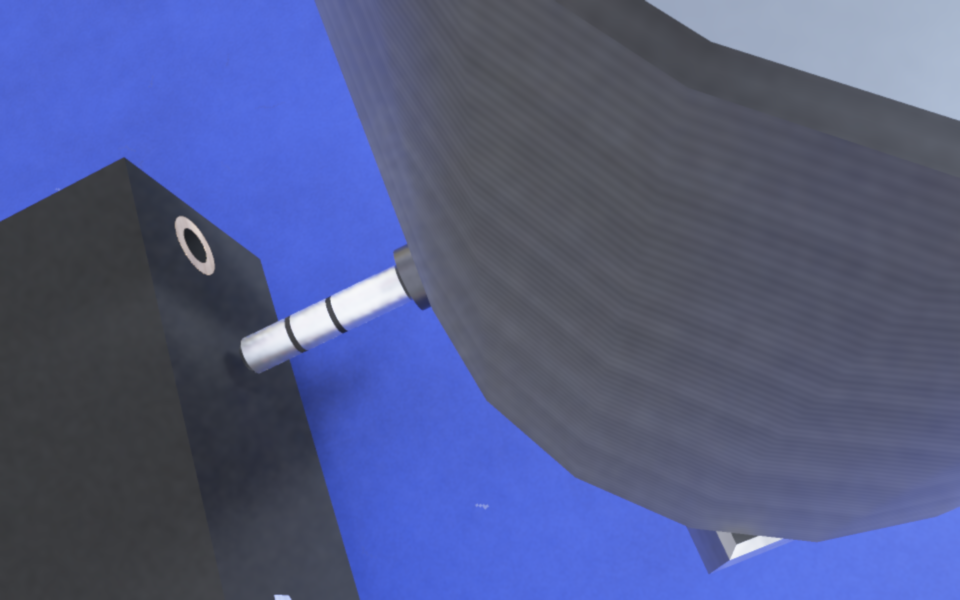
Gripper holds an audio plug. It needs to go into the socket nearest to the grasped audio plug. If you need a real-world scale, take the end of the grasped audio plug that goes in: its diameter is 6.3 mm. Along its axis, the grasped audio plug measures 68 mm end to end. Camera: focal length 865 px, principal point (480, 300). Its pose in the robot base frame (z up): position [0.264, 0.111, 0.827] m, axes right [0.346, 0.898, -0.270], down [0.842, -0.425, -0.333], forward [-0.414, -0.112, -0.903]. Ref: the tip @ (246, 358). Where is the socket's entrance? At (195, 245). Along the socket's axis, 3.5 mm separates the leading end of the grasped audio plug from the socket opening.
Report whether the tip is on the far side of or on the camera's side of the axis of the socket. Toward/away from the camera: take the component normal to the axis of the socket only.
Camera's side
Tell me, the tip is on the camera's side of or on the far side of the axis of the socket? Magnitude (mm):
Camera's side, 12.4 mm
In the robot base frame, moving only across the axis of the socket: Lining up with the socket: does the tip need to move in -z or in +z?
+z
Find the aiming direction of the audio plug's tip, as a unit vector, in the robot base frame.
[0.00, -1.00, 0.00]
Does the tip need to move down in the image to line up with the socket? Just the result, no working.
No
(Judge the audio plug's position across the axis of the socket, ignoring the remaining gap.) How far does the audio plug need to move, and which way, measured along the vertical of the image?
20.8 mm toward the top
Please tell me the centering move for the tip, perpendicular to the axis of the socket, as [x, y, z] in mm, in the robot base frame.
[-24.2, 0.0, 0.6]
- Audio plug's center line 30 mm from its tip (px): (409, 280)
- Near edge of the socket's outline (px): (187, 247)
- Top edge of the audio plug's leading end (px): (240, 346)
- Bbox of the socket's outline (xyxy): [183, 228, 206, 263]
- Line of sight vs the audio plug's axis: 68.4°
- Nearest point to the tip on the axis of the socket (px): (212, 236)
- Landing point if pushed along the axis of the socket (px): (228, 367)
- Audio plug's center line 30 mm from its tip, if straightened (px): (409, 280)
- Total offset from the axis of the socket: 24.2 mm
